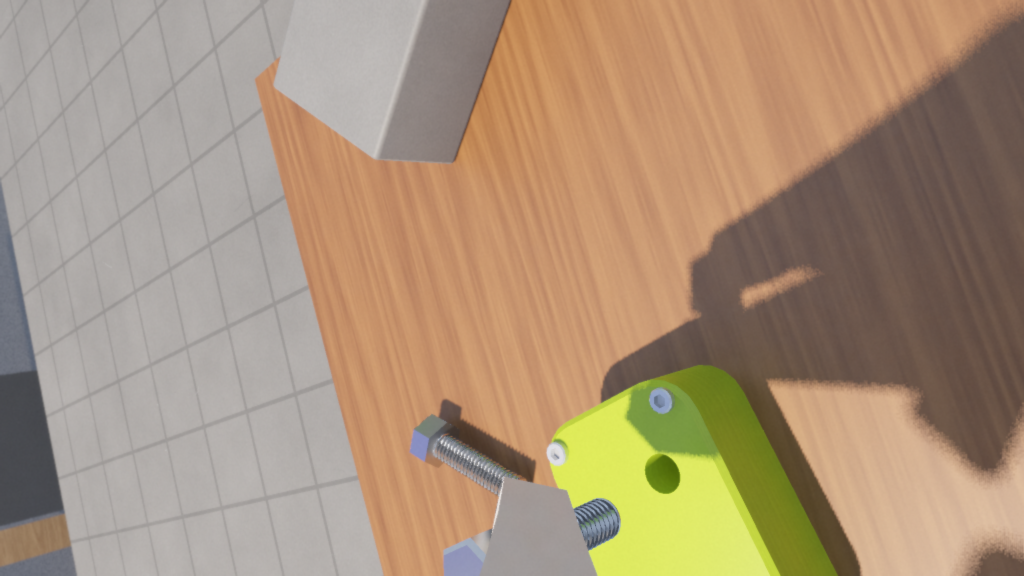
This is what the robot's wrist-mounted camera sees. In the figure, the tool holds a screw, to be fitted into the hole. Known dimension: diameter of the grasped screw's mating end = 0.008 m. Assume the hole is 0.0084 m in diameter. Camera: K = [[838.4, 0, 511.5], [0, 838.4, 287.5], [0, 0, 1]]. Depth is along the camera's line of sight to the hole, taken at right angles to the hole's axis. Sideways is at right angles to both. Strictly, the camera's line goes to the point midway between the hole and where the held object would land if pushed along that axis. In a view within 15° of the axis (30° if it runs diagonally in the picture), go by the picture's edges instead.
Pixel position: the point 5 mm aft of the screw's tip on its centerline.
(588, 525)
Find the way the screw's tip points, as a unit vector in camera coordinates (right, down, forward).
[0.67, -0.08, 0.74]
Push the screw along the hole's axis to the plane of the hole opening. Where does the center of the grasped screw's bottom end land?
(663, 488)
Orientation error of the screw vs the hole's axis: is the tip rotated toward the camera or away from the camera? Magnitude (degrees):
1.9° toward
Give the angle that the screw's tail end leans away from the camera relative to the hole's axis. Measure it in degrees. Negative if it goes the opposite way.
1.9
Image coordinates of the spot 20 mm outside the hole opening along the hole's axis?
(608, 499)
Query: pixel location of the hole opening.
(662, 473)
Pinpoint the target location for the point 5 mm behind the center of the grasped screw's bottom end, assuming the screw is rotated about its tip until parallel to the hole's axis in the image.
(589, 525)
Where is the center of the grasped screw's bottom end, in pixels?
(604, 517)
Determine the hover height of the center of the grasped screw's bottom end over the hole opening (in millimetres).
21.8
